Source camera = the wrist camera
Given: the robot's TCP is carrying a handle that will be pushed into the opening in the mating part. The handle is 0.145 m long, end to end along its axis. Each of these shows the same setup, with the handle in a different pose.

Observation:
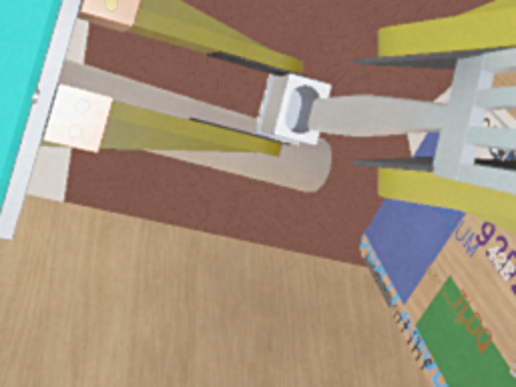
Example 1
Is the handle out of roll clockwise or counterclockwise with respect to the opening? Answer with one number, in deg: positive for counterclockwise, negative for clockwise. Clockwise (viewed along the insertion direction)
0
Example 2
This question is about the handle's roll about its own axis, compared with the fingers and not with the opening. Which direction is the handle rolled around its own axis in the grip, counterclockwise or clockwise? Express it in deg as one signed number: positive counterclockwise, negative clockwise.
-14
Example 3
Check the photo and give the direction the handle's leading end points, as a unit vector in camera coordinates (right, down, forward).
[-0.18, 0.05, 0.98]

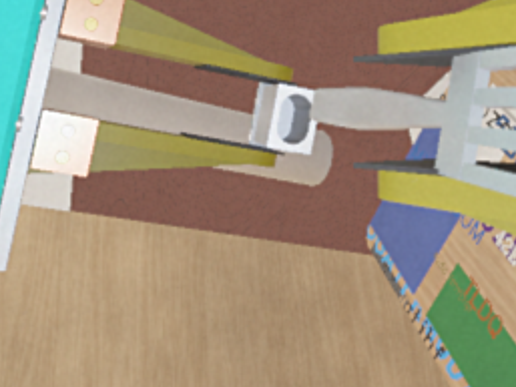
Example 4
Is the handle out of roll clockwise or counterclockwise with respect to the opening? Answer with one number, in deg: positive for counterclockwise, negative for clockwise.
1
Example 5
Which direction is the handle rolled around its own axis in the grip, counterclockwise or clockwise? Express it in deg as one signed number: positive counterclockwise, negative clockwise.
-10
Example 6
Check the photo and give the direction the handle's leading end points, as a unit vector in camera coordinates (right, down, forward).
[-0.17, 0.03, 0.98]

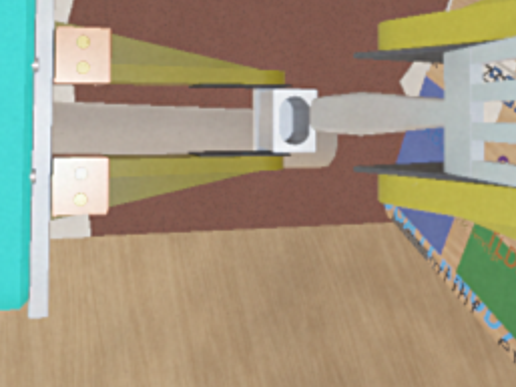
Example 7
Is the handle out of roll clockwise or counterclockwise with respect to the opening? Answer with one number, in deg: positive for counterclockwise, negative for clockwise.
0
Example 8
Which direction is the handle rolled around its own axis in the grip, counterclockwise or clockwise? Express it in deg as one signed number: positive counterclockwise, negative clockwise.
0
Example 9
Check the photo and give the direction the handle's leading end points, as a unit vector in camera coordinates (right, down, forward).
[-0.18, 0.06, 0.98]

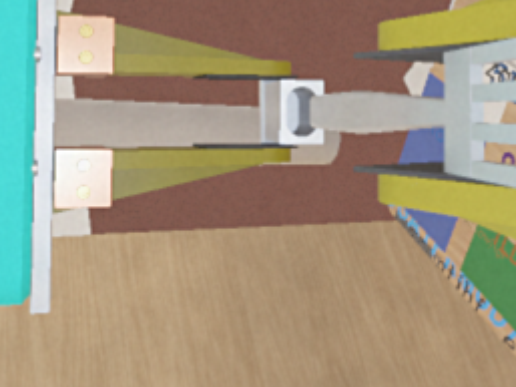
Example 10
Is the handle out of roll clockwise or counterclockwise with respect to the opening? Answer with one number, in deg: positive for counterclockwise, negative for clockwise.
0
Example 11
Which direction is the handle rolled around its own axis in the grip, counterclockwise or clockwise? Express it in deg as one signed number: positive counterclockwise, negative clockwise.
0
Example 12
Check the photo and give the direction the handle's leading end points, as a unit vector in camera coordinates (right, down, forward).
[-0.18, 0.05, 0.98]

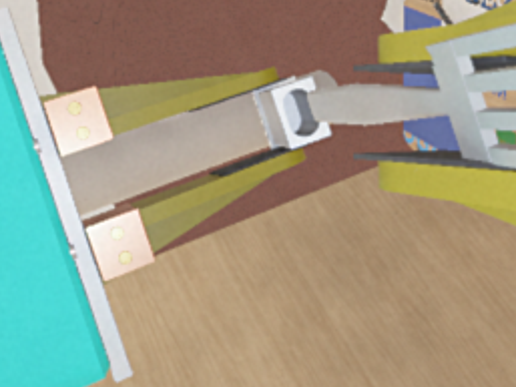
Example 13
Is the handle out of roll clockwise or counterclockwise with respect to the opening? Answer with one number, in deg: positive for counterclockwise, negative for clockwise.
0
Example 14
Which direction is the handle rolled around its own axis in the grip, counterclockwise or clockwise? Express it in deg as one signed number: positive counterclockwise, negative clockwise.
19
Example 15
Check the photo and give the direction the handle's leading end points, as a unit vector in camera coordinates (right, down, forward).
[-0.18, 0.05, 0.98]
